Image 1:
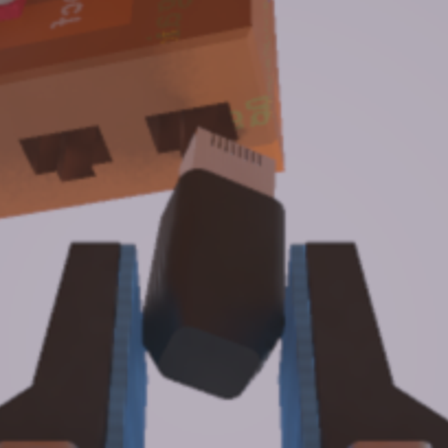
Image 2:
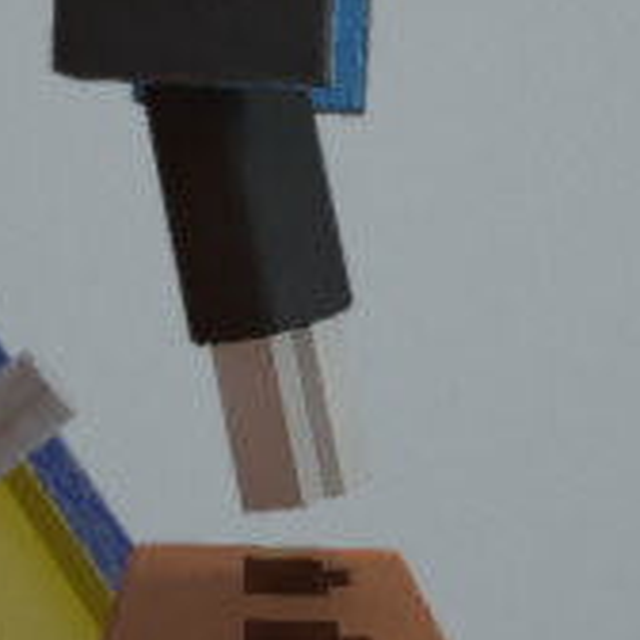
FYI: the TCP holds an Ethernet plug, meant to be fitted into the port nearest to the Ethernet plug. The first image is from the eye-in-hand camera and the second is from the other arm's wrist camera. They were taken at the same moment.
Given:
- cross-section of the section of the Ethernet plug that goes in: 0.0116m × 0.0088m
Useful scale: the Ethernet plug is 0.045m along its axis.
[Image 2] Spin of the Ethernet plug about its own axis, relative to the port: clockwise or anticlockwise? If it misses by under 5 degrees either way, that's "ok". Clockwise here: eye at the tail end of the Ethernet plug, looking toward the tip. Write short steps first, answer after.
Across its tip, its midline runs from (269, 495) to (349, 488)
Matched to the port, that would run from (260, 503) to (356, 480)
So it's rolled about 36° clockwise
Final answer: Clockwise
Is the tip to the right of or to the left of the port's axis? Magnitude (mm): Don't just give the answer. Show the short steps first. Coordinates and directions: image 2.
Tip at (308, 492), port at (284, 575)
Gap along the axis ≈ 6.1 mm
Pushed straight in, it lands at (305, 562)
Its miss has a component of 19.7 px to the right
Scale that way ≈ 11.37 px/mm
Offset = 19.7 / 11.37 = 1.7 mm
Final answer: 1.7 mm right
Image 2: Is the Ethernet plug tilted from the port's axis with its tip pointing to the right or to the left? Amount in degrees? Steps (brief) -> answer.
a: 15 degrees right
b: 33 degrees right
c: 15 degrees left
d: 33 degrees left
Tip at (308, 492)
30 mm back along its center line: (242, 167)
If it were straight, that would be at (325, 160)
The difference has a component of 82.2 px to the left
At about 10.72 px/mm, that's 82.2 / 10.72 = 7.7 mm
Its tail end leans asin(7.7 / 30) = 15° that way, so its tip points to the right
Final answer: a
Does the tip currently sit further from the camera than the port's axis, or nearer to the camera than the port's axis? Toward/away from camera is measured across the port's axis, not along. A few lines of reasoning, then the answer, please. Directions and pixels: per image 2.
Image 2: tip at (308, 492), port at (284, 575)
Image 1: tip at (227, 162), port at (192, 128)
Let g be the gap along the axis, d the offset away from image 2's camera, and s the offset to the right in image 2
s ≈ 1.7 mm
In image 2 it looks 7.1 mm out along the axis: 0.97 g + 0.25 d = 7.1
In image 1 it looks 5.0 mm across the axis (right is positive): 0.98 d + 0.2 s = 5.0
Solving: g = 6.1 mm, d = 4.8 mm
Final answer: Further
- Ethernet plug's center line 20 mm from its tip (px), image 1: (220, 237)
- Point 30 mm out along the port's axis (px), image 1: (189, 286)
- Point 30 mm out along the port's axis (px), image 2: (303, 225)
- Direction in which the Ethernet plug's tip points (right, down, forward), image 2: [0.21, 0.97, -0.11]
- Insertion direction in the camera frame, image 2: [-0.05, 0.99, -0.13]
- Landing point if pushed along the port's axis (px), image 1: (227, 133)
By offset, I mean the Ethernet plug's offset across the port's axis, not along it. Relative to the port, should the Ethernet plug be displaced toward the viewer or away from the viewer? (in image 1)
Toward the viewer
